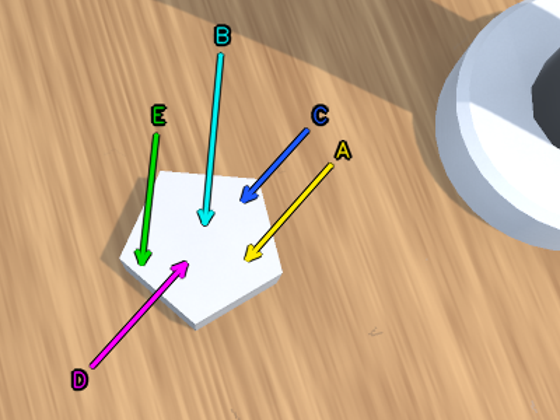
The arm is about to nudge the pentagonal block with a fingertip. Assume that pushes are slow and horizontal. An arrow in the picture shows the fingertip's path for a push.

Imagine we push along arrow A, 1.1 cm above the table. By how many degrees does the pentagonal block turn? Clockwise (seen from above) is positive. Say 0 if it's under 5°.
22
